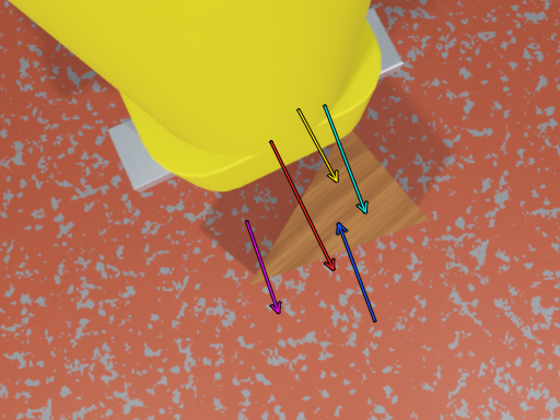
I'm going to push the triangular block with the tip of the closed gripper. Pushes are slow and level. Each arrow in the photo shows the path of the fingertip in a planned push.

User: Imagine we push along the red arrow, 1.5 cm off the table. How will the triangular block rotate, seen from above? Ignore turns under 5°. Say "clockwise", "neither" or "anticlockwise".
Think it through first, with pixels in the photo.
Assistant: The push goes from (271, 141) to (333, 269).
In the photo, it goes mostly down.
The center of mass is at (338, 211).
The push's line passes left of the center of mass.
Pushing down, left of the center of mass, turns it counterclockwise.
Answer: anticlockwise
